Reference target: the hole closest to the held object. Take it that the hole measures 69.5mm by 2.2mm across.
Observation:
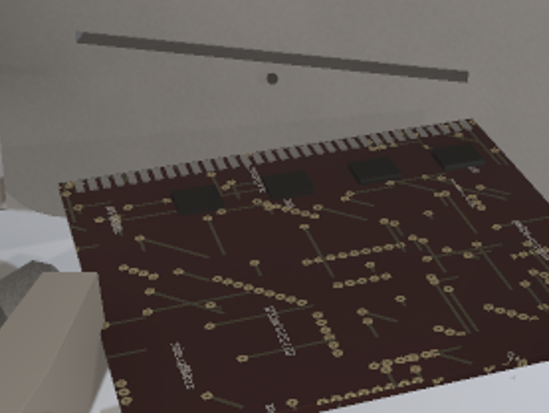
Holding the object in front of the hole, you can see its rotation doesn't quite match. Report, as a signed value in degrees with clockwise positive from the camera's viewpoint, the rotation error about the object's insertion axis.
-6 degrees

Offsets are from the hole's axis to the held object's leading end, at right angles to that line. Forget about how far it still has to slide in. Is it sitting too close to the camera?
No

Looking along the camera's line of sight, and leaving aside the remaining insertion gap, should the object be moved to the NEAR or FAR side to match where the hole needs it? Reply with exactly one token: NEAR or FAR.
NEAR

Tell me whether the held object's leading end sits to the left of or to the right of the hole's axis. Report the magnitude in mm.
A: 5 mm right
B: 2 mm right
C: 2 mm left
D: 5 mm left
A

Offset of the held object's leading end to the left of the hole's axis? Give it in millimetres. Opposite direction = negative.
-5
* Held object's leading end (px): [275, 153]
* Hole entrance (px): [273, 57]
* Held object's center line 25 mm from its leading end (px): [320, 229]
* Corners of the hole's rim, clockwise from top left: [79, 31], [464, 70], [463, 82], [80, 43]
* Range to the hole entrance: 22.3 cm
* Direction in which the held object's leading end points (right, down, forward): [-0.36, -0.57, 0.74]
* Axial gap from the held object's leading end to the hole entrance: 26 mm
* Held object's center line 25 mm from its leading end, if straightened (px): [257, 219]
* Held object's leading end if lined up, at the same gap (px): [256, 107]
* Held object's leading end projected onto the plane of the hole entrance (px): [290, 98]
